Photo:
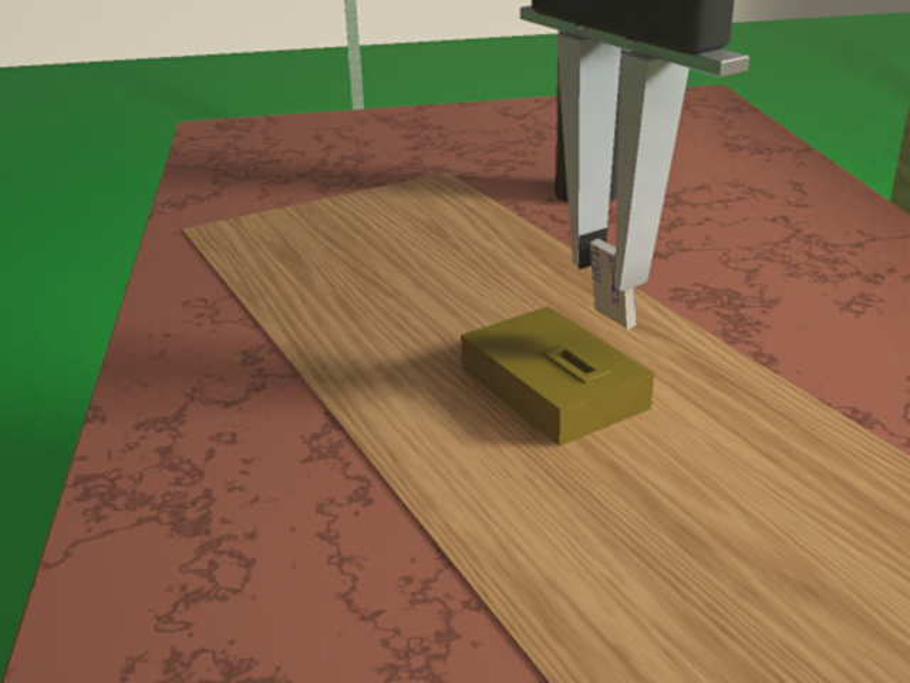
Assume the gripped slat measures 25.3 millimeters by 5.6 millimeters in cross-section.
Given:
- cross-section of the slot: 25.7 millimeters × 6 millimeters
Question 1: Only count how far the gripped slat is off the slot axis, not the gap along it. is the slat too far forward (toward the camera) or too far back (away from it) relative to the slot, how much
too far back, 16.4 mm
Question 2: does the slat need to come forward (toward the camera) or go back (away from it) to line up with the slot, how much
forward, 16.4 mm
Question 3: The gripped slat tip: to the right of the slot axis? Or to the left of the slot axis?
right
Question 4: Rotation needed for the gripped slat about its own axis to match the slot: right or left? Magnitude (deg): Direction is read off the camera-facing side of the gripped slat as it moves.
0°
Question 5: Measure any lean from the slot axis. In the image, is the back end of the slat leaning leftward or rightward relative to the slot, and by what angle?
Leftward, 6°
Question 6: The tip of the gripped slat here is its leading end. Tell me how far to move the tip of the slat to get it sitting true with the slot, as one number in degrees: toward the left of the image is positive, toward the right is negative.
6°
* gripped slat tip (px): [615, 317]
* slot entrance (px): [574, 360]
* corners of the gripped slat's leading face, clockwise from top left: [595, 310], [603, 306], [636, 325], [627, 329]
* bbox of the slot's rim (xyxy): [554, 348, 595, 373]
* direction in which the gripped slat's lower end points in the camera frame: [0.15, 0.82, 0.55]
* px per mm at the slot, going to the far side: 1.0
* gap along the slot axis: 16.8 mm
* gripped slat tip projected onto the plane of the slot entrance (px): [613, 346]
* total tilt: 8°
